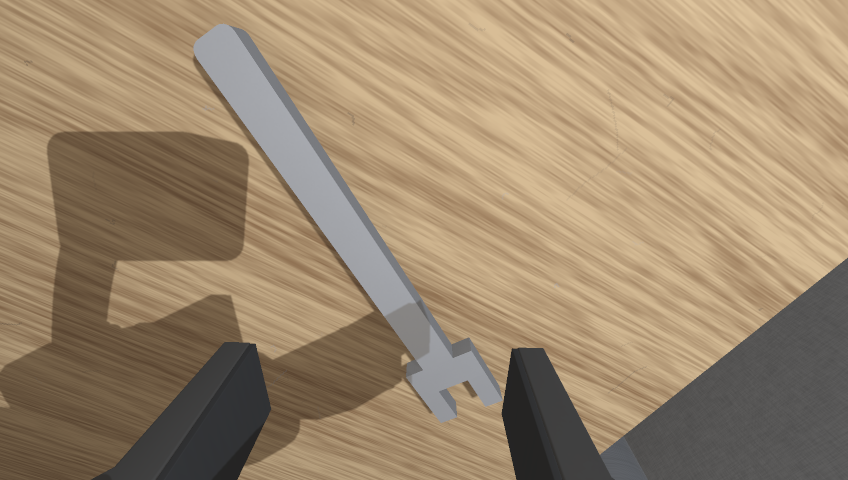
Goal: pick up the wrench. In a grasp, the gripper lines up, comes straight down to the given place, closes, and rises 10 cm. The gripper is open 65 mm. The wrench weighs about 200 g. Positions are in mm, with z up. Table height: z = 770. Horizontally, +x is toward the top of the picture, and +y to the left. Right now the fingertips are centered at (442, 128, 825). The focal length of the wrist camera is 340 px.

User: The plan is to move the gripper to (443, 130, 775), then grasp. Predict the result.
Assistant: It's held firmly, and lifts cleanly.

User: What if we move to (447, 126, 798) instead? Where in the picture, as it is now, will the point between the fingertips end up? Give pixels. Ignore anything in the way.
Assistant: (399, 304)

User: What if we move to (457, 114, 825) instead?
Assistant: (440, 335)

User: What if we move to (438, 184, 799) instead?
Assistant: (233, 327)

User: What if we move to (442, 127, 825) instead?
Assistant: (390, 379)

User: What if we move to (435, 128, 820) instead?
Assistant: (388, 384)

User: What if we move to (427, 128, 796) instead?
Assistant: (396, 348)

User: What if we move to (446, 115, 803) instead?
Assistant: (431, 316)

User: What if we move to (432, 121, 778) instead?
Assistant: (417, 306)
